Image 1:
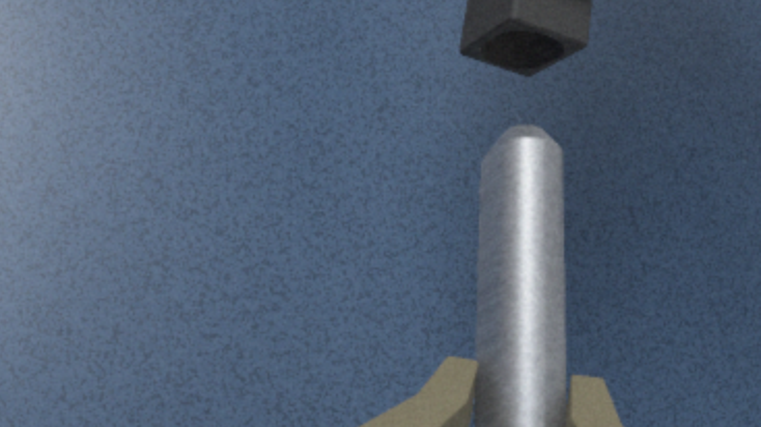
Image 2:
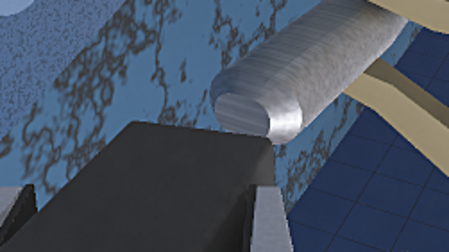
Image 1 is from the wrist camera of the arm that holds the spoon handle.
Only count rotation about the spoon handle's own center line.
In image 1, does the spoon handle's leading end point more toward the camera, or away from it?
Away

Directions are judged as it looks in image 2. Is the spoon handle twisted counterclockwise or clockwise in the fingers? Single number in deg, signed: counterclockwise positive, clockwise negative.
24

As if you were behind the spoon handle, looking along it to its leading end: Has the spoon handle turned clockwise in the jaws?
Yes
